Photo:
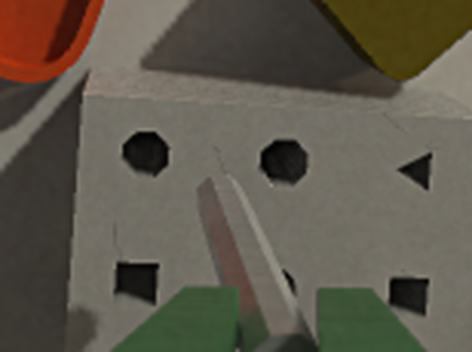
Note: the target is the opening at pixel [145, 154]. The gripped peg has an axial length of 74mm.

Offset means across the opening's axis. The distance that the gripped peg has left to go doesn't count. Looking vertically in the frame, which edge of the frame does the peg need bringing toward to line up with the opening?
The top edge

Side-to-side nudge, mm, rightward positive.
-10.7 mm
